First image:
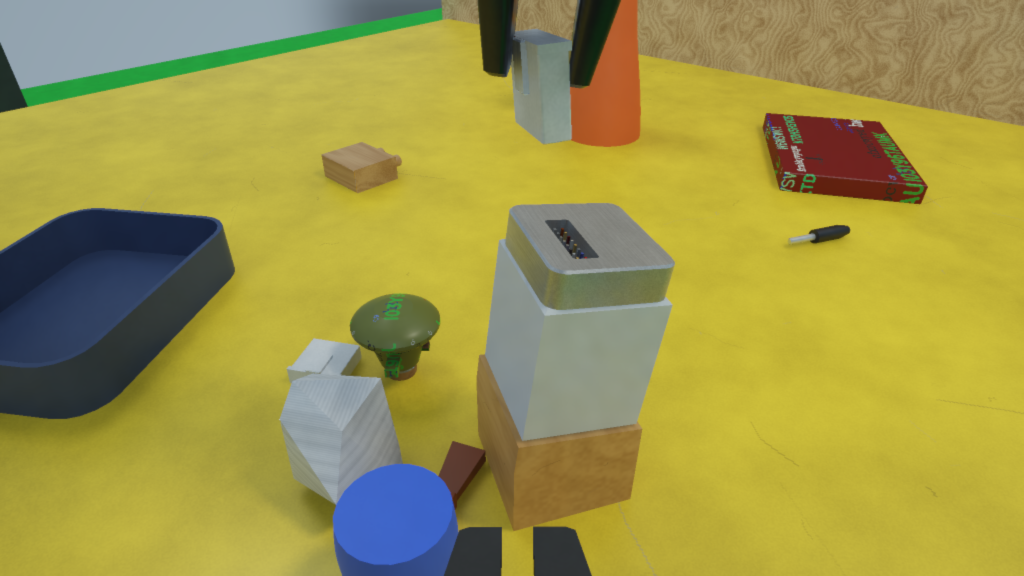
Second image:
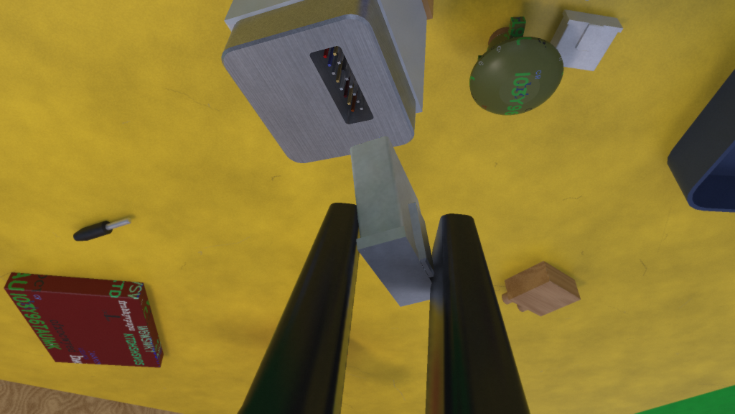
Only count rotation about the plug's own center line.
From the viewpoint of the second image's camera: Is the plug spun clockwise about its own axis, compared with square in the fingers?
no

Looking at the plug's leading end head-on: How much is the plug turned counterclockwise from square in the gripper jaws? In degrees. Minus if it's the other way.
-21

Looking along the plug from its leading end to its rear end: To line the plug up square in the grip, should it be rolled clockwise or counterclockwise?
counterclockwise

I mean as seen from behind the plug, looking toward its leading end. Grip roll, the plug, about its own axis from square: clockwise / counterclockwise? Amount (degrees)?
counterclockwise, 21°
